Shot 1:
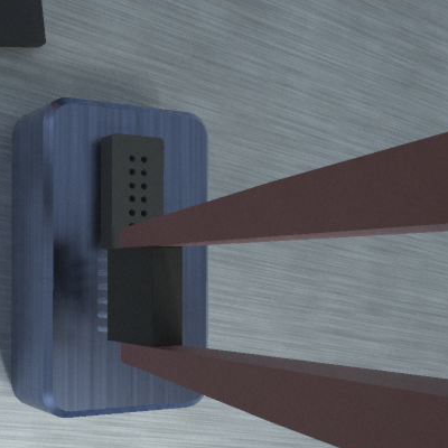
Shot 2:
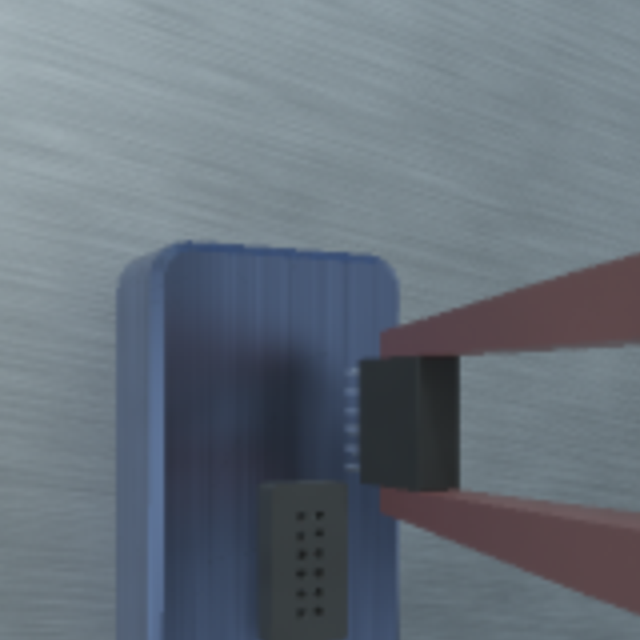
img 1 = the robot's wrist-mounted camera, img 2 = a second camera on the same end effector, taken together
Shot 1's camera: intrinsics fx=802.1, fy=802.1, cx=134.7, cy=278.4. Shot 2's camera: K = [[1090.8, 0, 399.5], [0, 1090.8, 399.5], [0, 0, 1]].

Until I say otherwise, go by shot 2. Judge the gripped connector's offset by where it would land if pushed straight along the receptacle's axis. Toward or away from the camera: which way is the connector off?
Away from the camera
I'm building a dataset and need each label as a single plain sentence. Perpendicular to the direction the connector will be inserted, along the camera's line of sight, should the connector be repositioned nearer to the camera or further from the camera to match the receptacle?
It should be repositioned nearer to the camera.
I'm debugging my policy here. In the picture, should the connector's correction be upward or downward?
Downward
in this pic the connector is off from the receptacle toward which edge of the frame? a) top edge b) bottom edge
a
